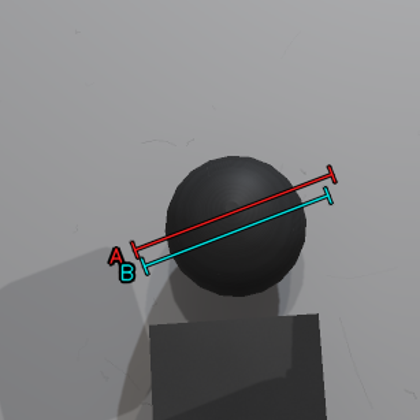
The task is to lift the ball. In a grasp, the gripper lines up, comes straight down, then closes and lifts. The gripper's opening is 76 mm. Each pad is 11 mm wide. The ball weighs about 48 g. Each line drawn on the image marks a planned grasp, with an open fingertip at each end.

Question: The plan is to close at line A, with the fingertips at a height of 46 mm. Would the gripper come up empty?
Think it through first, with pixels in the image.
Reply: Open fingertips: [134, 250] and [332, 174]
Way in: clear.
The fingers overlap it by 7 mm from their tips.
They meet a corner or a slope.
That's too steep for friction to hold.
Answer: Yes.
